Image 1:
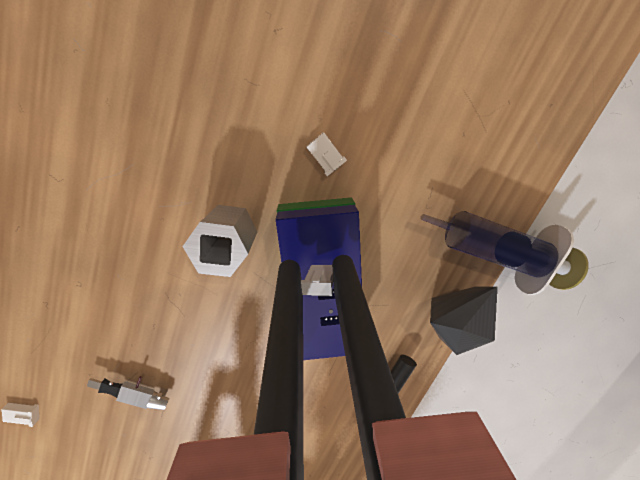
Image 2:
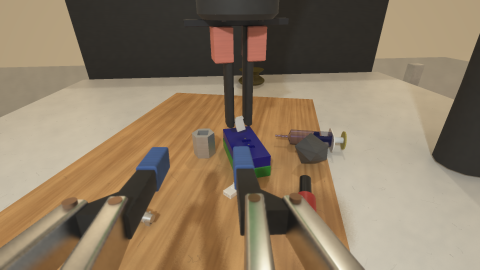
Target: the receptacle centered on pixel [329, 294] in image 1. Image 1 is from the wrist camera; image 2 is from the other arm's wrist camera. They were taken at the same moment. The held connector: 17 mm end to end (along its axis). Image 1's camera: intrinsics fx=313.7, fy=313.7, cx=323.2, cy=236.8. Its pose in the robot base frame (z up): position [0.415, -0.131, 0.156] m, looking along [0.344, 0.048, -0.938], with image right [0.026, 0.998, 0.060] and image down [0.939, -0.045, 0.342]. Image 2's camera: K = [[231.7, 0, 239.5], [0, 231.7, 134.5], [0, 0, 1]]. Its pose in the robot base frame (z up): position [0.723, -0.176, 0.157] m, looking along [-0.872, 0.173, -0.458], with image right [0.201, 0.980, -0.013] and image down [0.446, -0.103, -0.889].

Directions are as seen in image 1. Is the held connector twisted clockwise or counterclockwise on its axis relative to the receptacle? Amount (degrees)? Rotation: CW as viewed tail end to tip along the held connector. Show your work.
Across its tip, its midline runs from (311, 269) to (335, 270)
Matched to the receptacle, that would run from (311, 269) to (335, 269)
So it's rolled about 0°
So: 0°
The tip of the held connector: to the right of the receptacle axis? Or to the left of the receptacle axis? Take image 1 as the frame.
Left
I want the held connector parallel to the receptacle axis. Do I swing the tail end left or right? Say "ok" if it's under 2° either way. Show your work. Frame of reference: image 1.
Tip at (323, 269)
10 mm back along its center line: (319, 280)
If it were straight, that would be at (324, 280)
The difference has a component of 5.7 px left
At about 2.47 px/mm, that's 5.7 / 2.47 = 2.3 mm
Its tail end leans asin(2.3 / 10) = 13° that way, so its tip points right
So: Right
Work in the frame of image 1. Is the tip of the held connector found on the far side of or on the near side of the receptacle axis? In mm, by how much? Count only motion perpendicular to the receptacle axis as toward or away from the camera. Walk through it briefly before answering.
Image 1: tip at (323, 269), receptacle at (329, 294)
Image 2: tip at (241, 130), receptacle at (246, 140)
Let g be the gap along the axis, d the offset away from image 1's camera, and s the offset to the right in image 1
s ≈ -1.0 mm
In image 1 it looks -10.7 mm out along the axis: 0.51 g + 0.86 d + 0.01 s = -10.7
In image 2 it looks 13.1 mm out along the axis: 0.88 g - 0.45 d + 0.16 s = 13.1
Solving: g = 6.7 mm, d = -16.4 mm
So: 16.4 mm to the near side
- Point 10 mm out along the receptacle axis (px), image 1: (331, 305)
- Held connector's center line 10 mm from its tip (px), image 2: (239, 122)
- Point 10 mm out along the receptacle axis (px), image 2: (246, 133)
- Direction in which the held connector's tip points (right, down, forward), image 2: [0.24, 0.84, 0.49]
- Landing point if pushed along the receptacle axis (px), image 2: (241, 134)
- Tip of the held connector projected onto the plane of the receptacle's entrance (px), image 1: (322, 263)
